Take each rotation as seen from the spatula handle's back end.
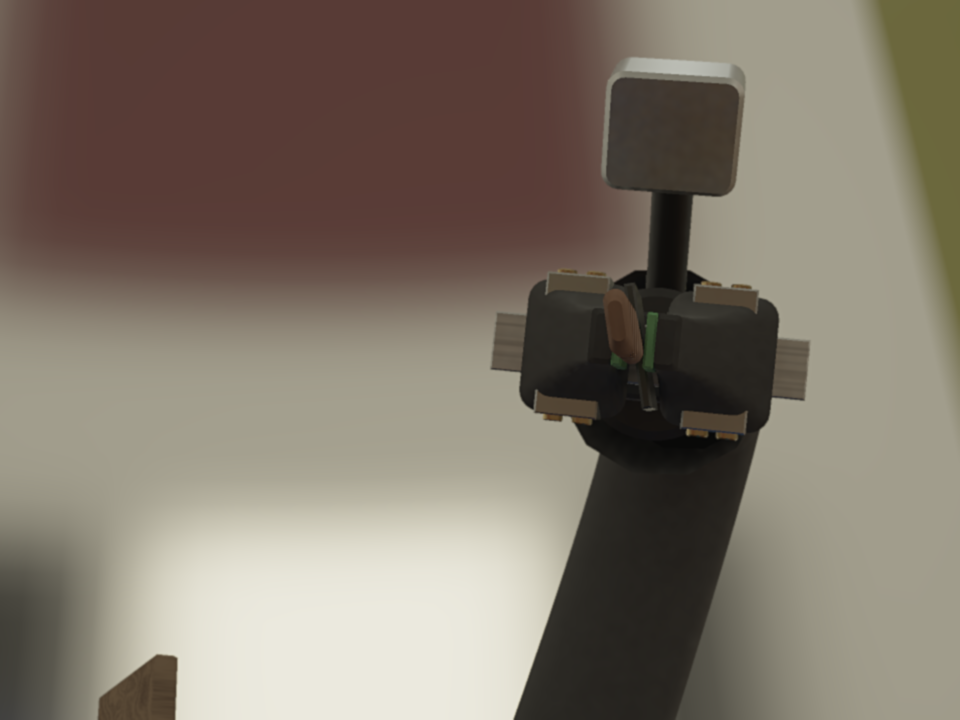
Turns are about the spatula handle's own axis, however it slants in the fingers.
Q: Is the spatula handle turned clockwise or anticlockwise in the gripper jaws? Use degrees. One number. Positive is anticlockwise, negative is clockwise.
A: -14
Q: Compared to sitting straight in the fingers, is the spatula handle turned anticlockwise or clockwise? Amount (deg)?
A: clockwise, 14°
